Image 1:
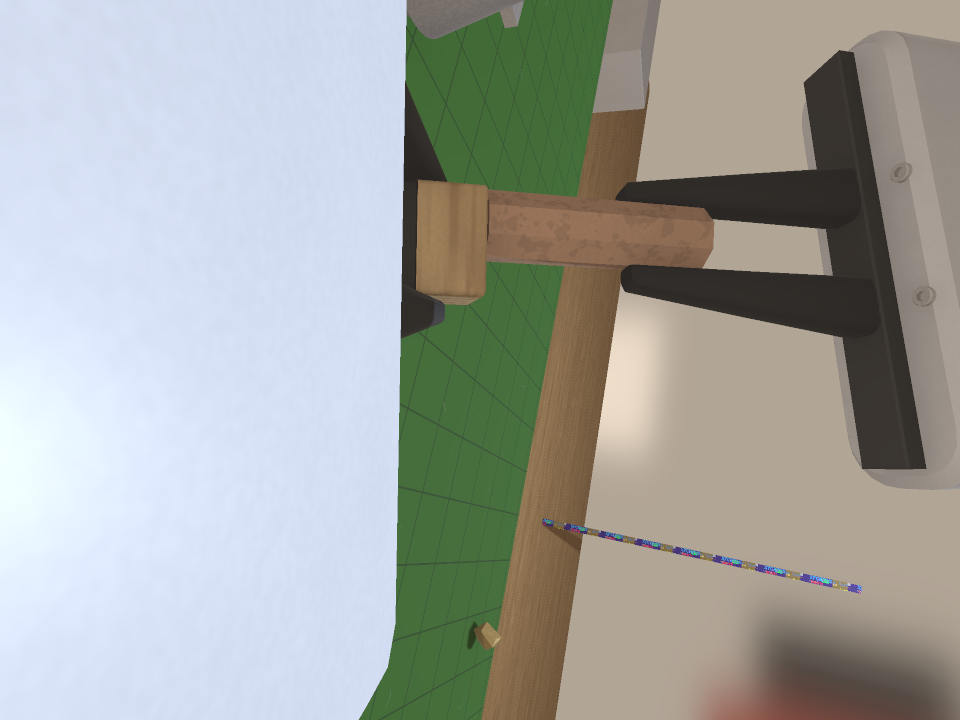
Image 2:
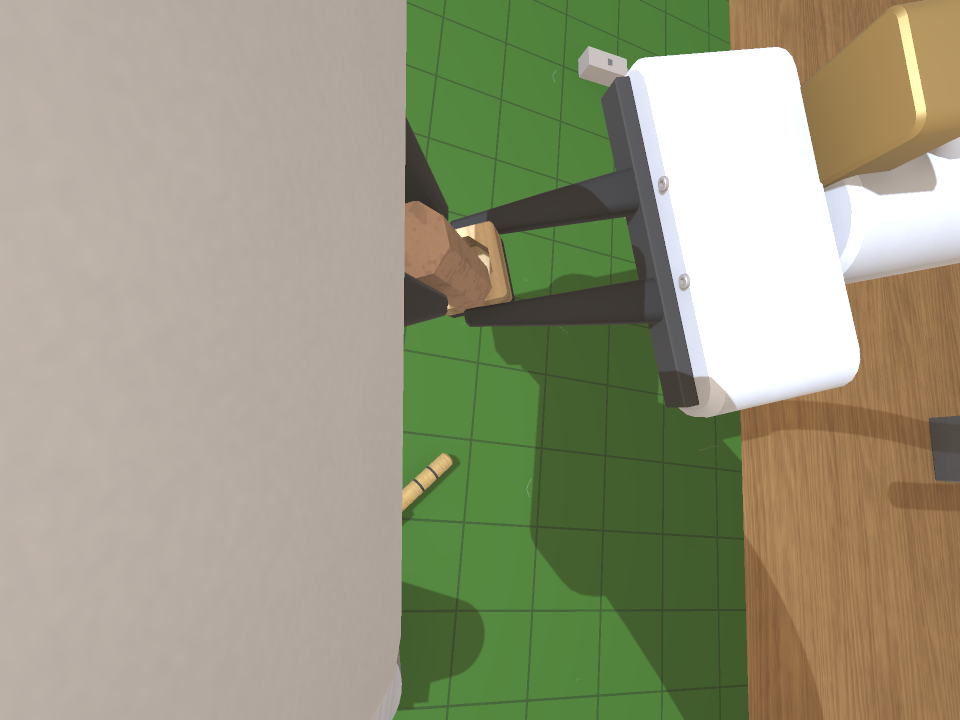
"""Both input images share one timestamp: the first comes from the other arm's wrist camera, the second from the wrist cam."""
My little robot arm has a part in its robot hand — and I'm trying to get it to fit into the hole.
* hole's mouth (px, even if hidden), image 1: (477,250)
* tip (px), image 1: (482,226)
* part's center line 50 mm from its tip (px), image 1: (671,239)
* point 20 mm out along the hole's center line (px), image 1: (556,255)
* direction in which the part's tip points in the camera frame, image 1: [-0.98, -0.02, -0.19]
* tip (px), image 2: (465,283)
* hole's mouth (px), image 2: (462,266)
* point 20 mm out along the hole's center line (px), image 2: (447,252)
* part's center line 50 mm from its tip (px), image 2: (419,248)
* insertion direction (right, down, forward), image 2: [0.17, 0.00, 0.99]
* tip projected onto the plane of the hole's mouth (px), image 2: (466,284)
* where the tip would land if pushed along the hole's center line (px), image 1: (477,225)
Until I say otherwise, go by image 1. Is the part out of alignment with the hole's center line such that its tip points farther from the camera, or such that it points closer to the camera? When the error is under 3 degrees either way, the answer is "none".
none
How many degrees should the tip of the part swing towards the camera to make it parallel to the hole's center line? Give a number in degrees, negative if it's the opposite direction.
0
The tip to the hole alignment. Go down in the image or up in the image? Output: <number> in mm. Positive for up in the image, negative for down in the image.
-5.7
